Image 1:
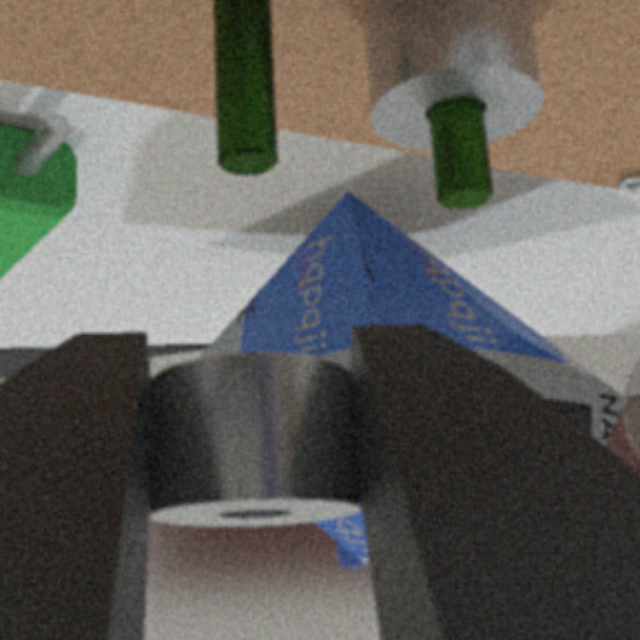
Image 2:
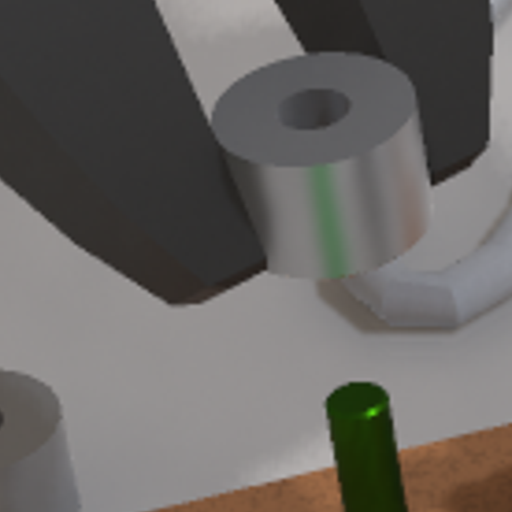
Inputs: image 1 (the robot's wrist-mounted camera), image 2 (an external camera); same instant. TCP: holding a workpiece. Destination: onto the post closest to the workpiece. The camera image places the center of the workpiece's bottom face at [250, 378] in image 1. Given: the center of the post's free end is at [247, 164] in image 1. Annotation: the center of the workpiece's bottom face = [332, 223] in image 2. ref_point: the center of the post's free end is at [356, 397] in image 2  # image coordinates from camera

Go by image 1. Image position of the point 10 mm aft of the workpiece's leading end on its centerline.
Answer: [254, 483]
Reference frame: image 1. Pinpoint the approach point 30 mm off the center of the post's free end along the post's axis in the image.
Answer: [258, 463]
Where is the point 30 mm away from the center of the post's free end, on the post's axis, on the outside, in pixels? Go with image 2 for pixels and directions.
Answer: [311, 137]
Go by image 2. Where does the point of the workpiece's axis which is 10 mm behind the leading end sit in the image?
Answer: [317, 134]
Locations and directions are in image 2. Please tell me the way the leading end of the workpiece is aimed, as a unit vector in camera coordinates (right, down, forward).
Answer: [0.08, 0.78, 0.63]
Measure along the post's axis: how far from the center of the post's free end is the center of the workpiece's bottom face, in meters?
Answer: 0.021 m
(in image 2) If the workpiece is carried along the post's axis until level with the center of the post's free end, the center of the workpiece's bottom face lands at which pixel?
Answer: [364, 407]
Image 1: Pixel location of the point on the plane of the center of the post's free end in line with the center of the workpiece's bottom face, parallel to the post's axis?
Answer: [243, 173]
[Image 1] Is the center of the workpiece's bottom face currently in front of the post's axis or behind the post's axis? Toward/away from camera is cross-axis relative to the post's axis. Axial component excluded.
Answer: Behind
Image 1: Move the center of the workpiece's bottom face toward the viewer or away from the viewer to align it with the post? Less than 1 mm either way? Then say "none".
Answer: Toward
